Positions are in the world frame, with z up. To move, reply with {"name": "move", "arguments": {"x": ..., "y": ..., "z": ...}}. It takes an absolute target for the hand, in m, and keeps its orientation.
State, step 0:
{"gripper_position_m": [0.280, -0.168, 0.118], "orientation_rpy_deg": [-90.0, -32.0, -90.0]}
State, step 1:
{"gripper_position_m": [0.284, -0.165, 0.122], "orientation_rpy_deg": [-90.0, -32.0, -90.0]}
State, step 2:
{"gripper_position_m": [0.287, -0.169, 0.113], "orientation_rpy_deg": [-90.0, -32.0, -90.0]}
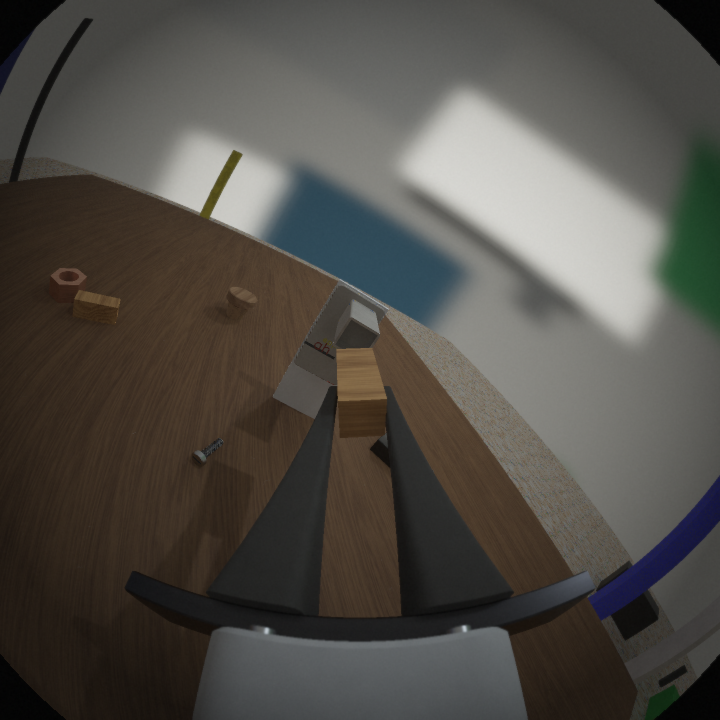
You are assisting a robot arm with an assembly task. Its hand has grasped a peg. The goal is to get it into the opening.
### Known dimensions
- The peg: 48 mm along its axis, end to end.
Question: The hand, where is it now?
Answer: [0.287, -0.169, 0.113]

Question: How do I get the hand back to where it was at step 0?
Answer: {"name": "move", "arguments": {"x": 0.280, "y": -0.168, "z": 0.118}}
